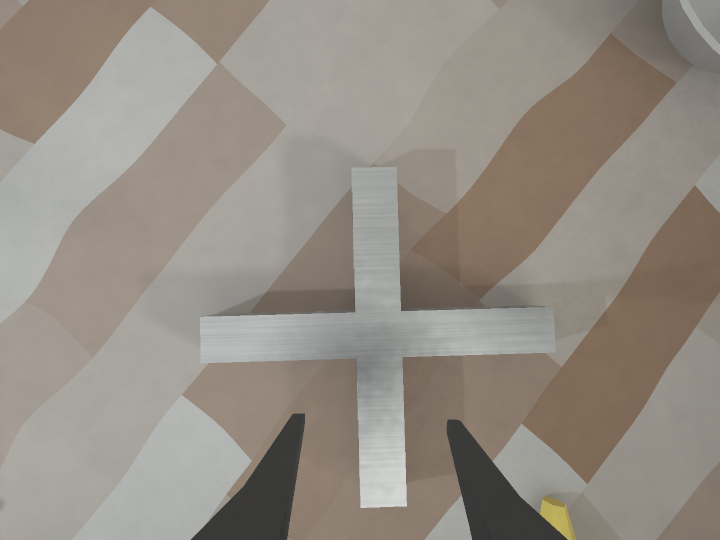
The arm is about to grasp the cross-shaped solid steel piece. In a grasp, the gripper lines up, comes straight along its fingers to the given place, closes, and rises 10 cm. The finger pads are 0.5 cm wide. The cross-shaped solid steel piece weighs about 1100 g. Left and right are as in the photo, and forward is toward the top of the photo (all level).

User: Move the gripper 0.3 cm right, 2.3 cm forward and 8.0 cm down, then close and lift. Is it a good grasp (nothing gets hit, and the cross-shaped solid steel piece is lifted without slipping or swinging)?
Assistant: No

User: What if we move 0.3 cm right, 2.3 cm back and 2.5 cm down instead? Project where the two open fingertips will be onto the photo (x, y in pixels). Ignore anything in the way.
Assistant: [319, 464] and [441, 468]

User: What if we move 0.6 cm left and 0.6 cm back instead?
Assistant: [284, 440] and [426, 445]

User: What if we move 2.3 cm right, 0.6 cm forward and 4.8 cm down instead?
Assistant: [372, 371] and [479, 375]

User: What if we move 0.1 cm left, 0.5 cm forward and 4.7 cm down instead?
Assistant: [312, 376] and [420, 380]

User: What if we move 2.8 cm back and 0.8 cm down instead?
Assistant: [306, 499] and [442, 504]

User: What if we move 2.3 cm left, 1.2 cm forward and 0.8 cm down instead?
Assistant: [236, 374] and [372, 379]

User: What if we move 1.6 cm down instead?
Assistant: [309, 406] and [437, 411]
